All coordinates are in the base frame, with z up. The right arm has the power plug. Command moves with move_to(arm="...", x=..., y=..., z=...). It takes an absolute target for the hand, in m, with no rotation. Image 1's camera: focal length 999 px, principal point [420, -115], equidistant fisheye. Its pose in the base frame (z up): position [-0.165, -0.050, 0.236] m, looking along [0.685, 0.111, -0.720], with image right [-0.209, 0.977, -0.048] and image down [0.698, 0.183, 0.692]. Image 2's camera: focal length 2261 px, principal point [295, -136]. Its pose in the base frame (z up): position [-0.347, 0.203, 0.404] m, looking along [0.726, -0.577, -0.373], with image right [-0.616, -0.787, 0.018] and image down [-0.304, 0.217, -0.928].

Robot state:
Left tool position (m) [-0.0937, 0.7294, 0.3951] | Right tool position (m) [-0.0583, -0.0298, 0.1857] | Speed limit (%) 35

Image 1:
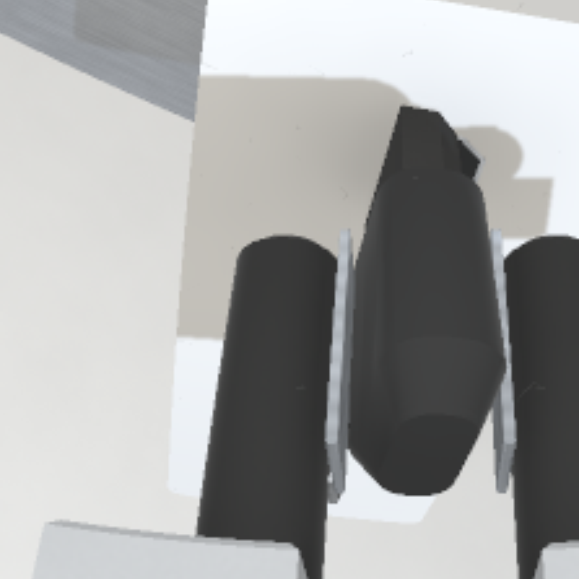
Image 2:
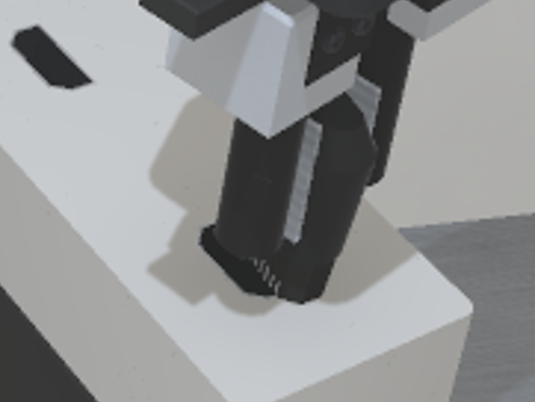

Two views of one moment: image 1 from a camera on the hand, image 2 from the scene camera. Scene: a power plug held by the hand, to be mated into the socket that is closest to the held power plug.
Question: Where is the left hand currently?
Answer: [-0.0937, 0.7294, 0.3951]
